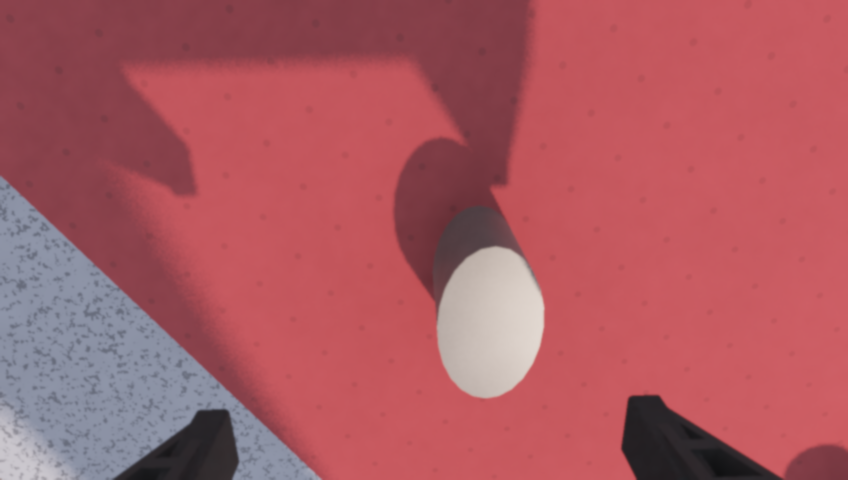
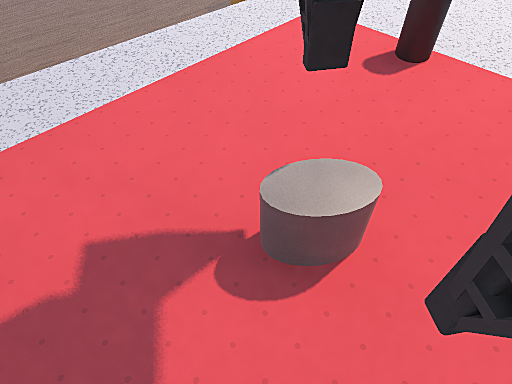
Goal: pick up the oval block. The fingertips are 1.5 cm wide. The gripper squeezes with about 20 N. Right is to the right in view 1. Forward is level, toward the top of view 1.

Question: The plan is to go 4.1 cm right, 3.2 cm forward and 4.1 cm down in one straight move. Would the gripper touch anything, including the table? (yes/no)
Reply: no
